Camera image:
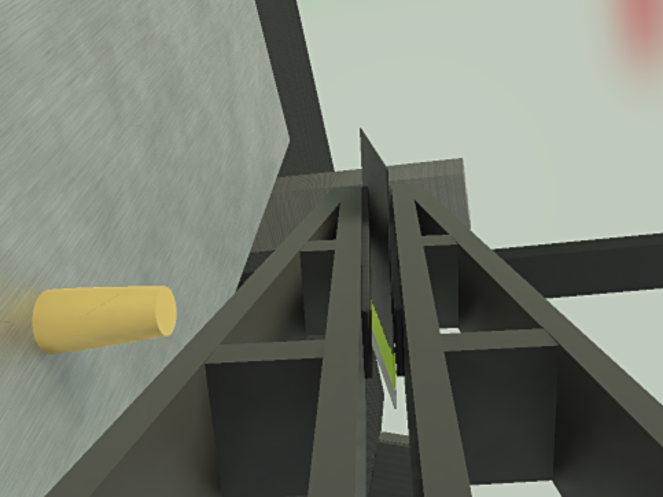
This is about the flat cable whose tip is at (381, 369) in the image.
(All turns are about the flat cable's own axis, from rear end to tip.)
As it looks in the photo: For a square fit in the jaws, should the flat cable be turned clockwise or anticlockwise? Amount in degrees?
clockwise, 10°

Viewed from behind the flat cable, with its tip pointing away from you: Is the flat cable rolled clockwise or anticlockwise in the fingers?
anticlockwise

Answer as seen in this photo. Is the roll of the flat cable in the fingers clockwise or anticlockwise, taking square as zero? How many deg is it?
anticlockwise, 10°
